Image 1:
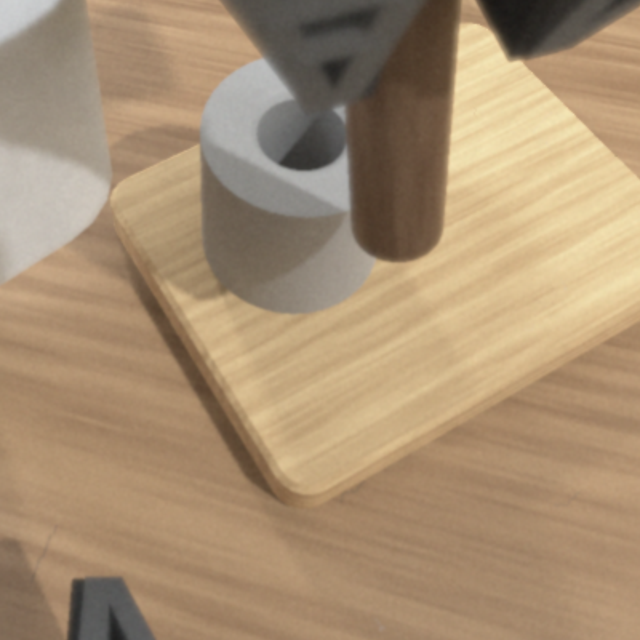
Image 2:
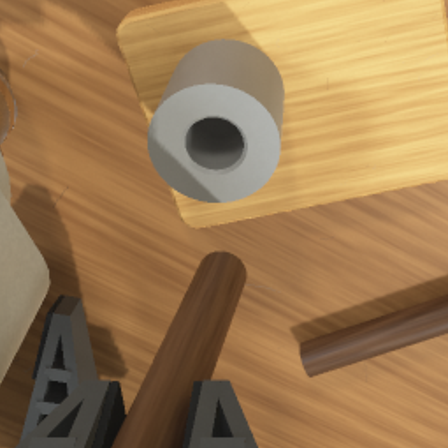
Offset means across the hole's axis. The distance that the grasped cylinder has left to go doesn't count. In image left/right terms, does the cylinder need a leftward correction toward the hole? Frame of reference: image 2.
Yes

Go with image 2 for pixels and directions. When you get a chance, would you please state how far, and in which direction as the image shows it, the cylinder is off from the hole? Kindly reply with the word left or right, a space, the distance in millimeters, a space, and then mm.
right 6.4 mm

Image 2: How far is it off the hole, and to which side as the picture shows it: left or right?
6.4 mm to the right

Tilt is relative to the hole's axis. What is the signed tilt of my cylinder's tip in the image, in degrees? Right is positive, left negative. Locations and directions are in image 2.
8°

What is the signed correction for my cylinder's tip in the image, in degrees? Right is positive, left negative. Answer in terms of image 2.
-8°

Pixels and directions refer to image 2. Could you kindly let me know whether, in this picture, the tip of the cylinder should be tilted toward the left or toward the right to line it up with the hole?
The tip should be tilted toward the left.

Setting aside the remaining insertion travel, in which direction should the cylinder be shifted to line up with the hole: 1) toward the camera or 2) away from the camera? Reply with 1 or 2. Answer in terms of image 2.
1

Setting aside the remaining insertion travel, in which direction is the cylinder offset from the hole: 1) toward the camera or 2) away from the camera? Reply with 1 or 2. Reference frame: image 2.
2

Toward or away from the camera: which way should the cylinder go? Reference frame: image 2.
Toward the camera

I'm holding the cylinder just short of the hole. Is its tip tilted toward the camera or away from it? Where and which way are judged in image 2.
Away from the camera.

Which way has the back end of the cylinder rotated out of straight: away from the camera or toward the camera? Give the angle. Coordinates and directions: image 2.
Toward the camera, 3°

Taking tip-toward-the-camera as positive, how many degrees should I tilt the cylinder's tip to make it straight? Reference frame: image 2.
3 degrees
